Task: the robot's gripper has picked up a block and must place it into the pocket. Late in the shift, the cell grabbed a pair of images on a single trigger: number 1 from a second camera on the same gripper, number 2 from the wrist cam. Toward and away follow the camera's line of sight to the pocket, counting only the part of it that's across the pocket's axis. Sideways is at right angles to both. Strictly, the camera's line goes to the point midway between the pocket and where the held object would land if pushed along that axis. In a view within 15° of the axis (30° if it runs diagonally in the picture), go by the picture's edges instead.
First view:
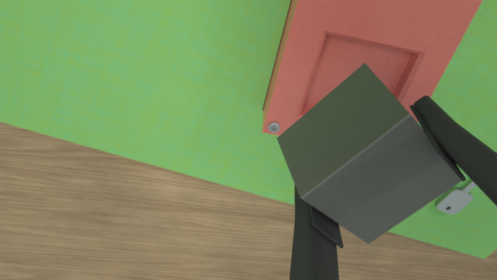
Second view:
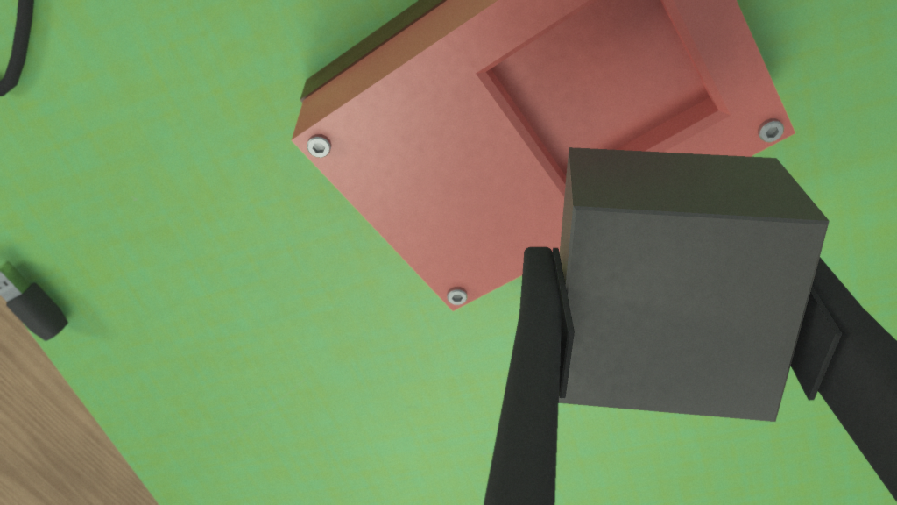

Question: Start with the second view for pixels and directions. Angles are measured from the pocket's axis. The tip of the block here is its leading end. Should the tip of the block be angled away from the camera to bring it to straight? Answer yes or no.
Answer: no

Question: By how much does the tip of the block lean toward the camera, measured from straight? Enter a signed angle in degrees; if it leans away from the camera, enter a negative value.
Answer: -14°

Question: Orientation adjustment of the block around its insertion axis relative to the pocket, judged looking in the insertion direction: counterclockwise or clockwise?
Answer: counterclockwise

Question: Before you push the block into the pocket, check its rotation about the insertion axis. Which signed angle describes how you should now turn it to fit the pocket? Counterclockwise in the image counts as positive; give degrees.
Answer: +35°

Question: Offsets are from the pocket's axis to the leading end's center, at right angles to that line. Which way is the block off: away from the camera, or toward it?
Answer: away

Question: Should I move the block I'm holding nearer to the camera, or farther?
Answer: I should move it nearer.

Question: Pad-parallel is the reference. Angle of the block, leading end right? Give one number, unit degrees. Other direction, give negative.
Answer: 7

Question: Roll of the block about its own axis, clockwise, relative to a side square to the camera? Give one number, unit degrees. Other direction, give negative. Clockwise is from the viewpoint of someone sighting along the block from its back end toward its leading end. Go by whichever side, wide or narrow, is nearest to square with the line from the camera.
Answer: 22
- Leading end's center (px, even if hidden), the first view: (349, 130)
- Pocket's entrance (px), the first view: (356, 88)
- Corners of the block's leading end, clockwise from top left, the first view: (278, 137), (363, 63), (416, 123), (337, 183)
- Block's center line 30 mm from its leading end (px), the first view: (381, 181)
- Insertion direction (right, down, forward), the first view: [0.06, -0.58, 0.81]
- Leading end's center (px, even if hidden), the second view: (656, 242)
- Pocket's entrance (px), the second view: (606, 94)
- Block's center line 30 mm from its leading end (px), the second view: (677, 311)
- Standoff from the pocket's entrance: 48.5 mm
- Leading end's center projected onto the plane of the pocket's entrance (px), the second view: (614, 136)
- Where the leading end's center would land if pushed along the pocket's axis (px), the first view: (335, 76)
